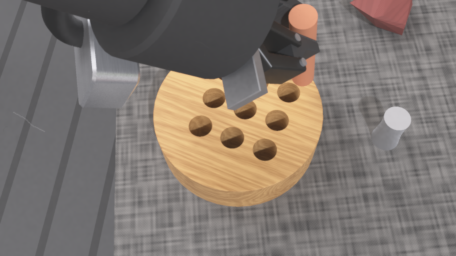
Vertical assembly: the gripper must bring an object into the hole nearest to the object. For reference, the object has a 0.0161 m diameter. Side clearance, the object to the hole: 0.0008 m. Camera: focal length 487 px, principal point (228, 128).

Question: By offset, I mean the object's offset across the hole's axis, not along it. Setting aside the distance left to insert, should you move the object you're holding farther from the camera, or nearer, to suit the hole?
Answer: Nearer

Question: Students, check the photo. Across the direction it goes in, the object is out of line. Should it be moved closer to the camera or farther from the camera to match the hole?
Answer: Closer

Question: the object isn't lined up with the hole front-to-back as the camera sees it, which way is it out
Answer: back, away from the camera

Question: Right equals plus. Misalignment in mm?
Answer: 7.9 mm

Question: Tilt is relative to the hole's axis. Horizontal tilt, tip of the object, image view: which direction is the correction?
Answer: Left

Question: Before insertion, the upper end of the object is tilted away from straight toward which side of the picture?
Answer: Left

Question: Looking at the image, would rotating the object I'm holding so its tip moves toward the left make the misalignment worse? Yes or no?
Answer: No

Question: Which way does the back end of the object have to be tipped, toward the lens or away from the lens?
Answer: Away from the lens

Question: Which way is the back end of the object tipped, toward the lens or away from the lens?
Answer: Toward the lens

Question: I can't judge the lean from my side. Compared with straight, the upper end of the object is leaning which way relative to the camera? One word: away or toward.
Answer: toward
